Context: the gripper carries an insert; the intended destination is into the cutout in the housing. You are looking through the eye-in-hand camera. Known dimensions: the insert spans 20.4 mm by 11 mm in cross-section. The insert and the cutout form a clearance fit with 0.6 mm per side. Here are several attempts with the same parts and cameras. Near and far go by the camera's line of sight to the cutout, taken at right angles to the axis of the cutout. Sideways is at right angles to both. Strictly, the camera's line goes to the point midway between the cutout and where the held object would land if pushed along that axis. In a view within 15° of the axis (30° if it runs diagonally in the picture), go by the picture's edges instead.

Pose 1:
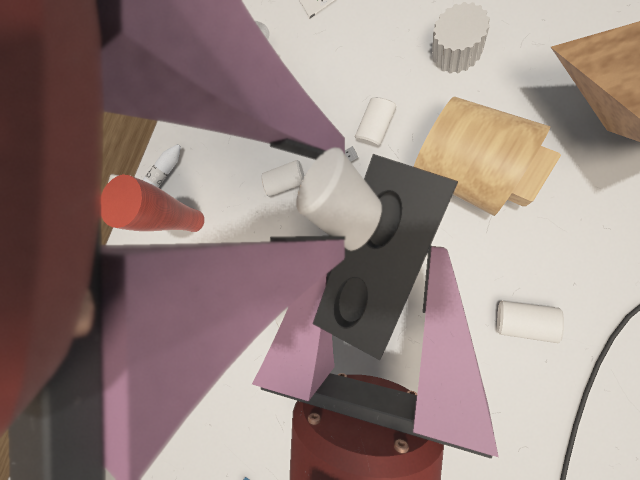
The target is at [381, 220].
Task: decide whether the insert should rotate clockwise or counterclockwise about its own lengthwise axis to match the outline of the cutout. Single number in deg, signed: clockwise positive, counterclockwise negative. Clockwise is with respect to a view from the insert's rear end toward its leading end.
0

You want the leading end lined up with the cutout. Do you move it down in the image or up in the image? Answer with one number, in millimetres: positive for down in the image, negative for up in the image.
-1.0

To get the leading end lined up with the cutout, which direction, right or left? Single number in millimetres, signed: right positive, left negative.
4.1
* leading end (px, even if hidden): [363, 224]
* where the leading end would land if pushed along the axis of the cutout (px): [370, 222]

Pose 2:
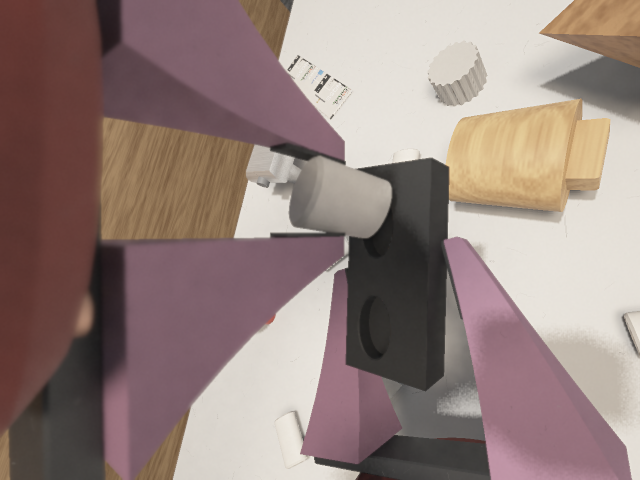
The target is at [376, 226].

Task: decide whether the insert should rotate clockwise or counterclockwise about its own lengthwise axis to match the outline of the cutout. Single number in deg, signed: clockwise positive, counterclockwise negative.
-25

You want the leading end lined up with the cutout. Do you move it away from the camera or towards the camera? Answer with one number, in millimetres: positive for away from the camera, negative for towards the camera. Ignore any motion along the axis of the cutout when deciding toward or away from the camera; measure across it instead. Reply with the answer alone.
1.0

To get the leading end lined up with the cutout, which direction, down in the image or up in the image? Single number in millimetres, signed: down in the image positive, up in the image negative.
5.4
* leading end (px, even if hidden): [376, 210]
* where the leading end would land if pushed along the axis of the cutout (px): [381, 211]

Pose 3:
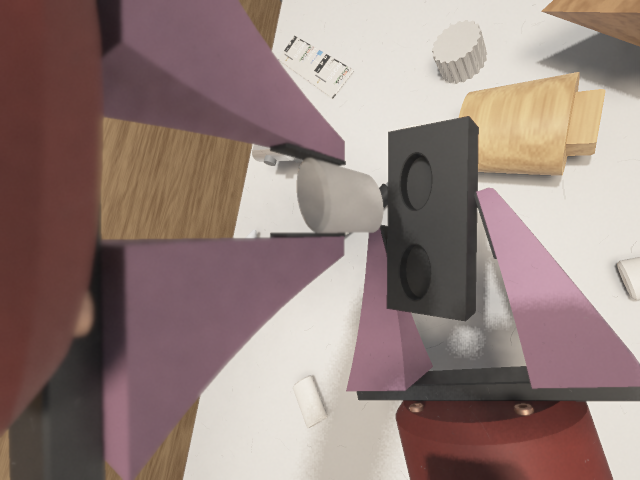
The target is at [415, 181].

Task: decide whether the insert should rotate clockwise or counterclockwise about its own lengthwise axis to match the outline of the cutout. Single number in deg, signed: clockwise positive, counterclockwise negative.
13

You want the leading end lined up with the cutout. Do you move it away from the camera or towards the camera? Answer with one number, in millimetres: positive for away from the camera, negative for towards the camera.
-4.3

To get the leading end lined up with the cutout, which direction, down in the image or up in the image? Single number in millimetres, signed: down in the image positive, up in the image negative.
-11.0
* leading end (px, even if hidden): [369, 203]
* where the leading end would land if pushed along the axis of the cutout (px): [397, 207]

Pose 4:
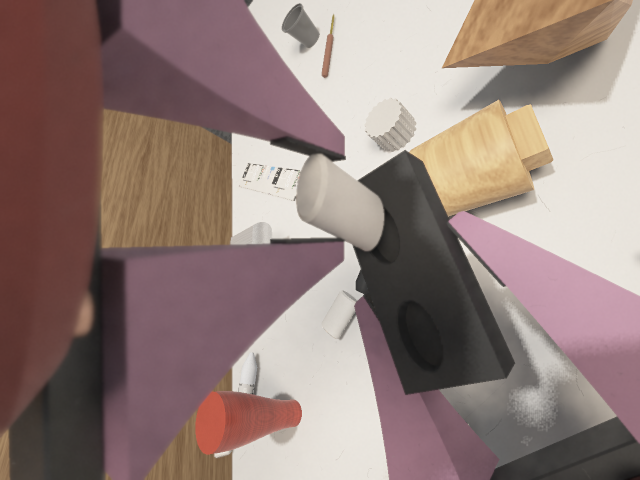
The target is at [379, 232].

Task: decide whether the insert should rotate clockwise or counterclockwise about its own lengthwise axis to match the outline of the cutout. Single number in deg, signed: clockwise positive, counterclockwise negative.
-18

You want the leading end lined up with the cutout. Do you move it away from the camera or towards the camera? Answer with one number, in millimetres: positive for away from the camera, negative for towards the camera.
-2.5

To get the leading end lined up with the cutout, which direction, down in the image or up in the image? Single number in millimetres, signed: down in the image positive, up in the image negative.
2.9
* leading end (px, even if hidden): [371, 222]
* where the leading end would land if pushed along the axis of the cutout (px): [374, 223]

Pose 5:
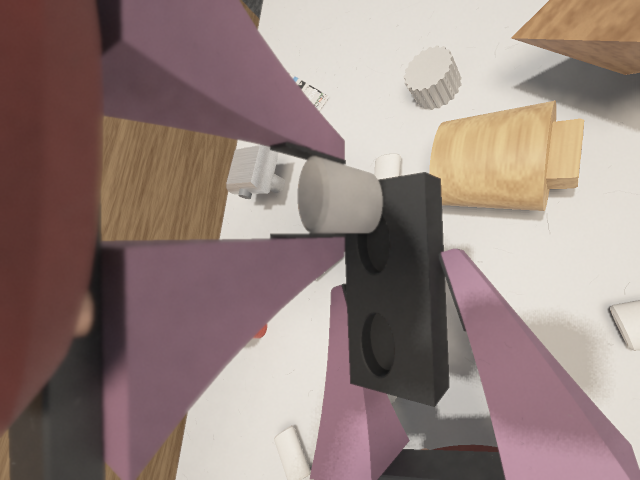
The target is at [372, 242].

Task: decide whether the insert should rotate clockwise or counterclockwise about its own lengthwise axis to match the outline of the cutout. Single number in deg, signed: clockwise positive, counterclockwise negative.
-3

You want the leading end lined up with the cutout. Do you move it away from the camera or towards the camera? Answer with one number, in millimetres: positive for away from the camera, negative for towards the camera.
-1.8

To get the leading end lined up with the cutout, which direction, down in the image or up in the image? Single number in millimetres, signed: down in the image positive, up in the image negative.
13.4
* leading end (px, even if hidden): [369, 203]
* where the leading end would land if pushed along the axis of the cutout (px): [369, 203]

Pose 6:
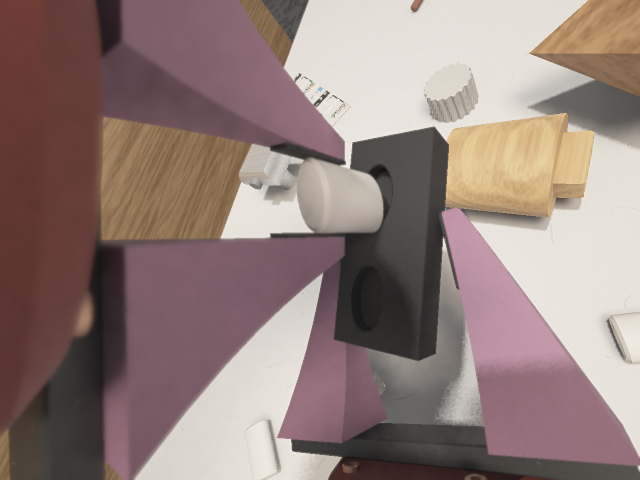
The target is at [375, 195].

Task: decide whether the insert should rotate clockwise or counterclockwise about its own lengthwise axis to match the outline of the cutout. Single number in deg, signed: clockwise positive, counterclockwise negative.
12

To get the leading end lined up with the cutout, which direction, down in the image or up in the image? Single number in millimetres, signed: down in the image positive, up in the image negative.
-3.1
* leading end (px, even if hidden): [369, 203]
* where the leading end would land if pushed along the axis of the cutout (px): [371, 204]

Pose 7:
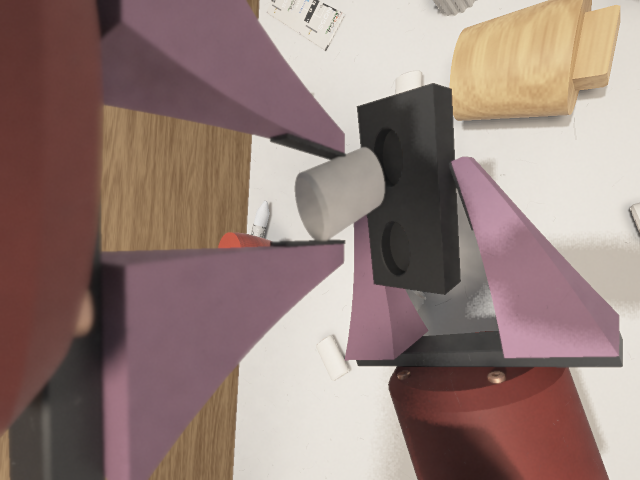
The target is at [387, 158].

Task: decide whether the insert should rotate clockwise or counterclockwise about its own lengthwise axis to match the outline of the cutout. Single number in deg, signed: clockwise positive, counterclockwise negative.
0

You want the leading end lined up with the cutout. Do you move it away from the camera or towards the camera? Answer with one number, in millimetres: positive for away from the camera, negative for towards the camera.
3.0

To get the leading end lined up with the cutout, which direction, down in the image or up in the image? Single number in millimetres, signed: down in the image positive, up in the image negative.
-6.0
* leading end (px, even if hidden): [370, 177]
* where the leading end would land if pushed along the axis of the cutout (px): [395, 174]

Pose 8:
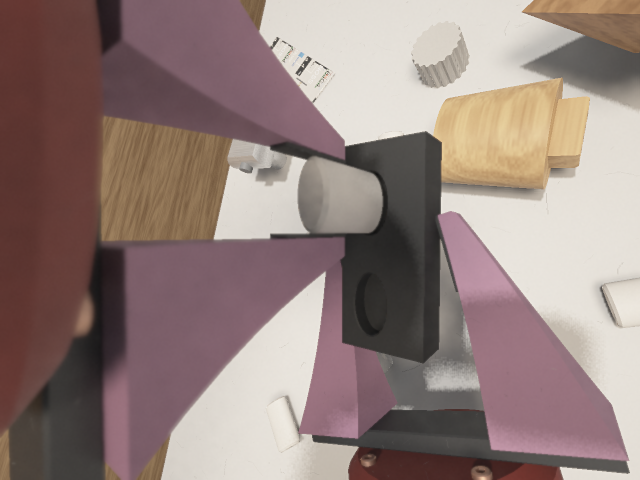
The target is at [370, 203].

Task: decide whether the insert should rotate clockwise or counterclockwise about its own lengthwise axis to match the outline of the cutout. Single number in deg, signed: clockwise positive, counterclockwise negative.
0

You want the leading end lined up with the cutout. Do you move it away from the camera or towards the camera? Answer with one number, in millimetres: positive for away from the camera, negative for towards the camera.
0.0

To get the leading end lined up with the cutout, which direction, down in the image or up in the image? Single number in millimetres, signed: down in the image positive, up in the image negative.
0.0
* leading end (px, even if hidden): [369, 203]
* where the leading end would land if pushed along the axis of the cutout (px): [370, 203]
